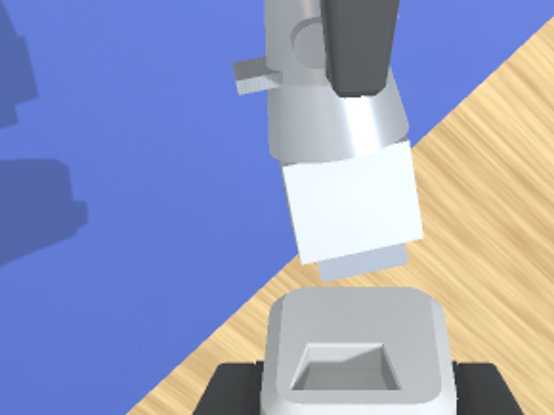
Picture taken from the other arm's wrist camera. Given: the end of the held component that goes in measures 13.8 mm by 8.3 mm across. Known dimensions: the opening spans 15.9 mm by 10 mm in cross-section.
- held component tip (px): [360, 261]
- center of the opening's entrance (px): [345, 365]
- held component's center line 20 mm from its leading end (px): [340, 146]
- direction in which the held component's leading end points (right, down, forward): [0.16, 0.93, 0.33]
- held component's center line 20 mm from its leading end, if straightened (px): [361, 149]
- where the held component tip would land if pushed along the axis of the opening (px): [360, 317]

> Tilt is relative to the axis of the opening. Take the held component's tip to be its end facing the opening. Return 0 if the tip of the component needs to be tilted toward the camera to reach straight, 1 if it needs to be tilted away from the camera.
1

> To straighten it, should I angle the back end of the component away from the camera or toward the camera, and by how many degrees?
Toward the camera, 4.3 degrees

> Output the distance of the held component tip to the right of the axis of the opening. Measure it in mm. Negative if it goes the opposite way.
2.3

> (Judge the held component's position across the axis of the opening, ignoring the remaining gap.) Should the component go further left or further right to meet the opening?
left

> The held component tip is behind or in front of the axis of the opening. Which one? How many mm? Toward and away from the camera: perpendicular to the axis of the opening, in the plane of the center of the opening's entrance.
behind, 12.2 mm

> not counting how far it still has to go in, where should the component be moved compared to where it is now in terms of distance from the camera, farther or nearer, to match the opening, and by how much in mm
nearer, 12.2 mm

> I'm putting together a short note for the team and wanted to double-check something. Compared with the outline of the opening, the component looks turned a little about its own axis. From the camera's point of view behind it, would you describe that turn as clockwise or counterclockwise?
Counterclockwise

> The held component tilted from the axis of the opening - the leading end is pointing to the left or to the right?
right

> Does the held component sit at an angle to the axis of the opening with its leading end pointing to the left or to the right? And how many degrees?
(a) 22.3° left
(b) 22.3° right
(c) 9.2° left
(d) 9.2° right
d
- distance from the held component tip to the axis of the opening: 12.4 mm
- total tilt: 10.1°
